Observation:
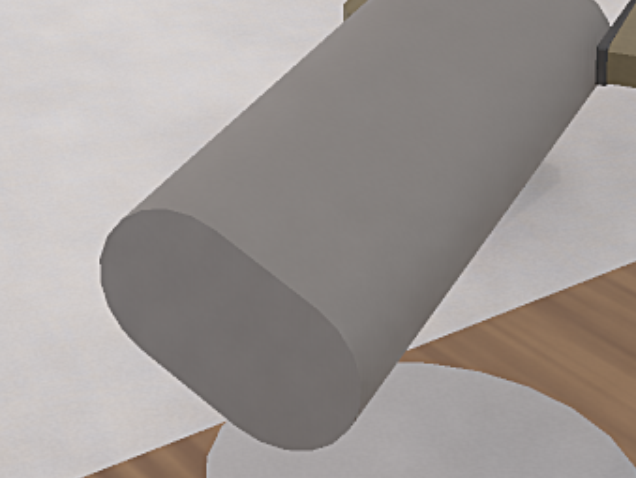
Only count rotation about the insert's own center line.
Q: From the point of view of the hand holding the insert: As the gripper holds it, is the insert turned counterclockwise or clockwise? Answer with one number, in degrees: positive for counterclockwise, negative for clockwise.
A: 29

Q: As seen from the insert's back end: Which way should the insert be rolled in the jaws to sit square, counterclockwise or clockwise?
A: Clockwise
